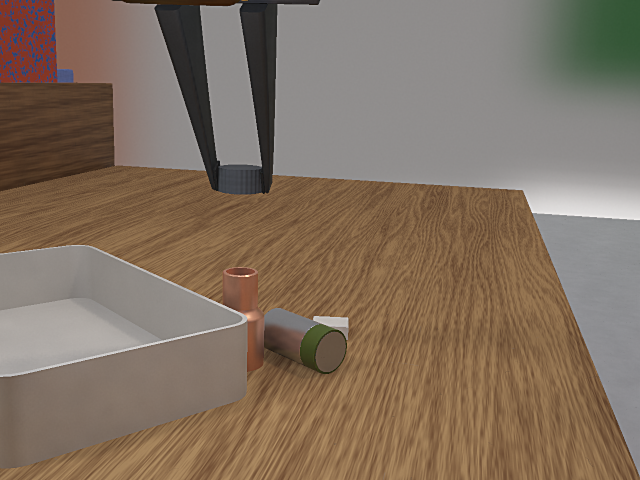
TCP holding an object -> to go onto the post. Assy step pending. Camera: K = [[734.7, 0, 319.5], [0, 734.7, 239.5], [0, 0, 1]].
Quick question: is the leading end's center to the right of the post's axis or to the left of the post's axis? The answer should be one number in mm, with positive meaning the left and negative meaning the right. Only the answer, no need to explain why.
0
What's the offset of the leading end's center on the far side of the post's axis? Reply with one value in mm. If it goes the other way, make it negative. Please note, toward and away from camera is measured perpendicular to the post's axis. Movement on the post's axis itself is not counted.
0
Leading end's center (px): (241, 190)
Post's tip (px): (240, 271)
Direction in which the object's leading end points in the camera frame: [-0.03, 0.98, 0.22]
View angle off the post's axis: 75°
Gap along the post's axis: 46 mm
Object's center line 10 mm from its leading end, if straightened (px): (241, 172)
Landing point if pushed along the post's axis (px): (240, 271)
